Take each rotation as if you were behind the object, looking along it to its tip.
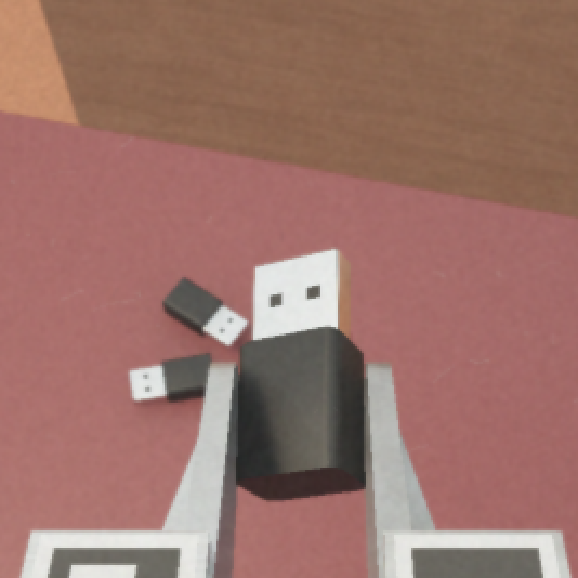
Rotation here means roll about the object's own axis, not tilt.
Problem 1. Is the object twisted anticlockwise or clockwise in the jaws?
Anticlockwise
